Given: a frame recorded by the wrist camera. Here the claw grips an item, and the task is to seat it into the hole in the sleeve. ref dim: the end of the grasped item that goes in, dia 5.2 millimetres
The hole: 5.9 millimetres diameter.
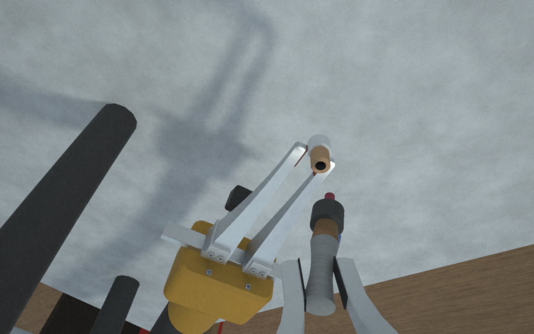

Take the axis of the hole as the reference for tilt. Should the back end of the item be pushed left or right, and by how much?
Right, 8°
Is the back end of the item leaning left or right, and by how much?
Left, 8°
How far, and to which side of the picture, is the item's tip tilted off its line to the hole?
8° to the right
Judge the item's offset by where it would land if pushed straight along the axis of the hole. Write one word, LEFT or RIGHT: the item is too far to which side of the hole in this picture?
RIGHT
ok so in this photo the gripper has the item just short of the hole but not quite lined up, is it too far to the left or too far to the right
too far to the right
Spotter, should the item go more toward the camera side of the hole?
Yes
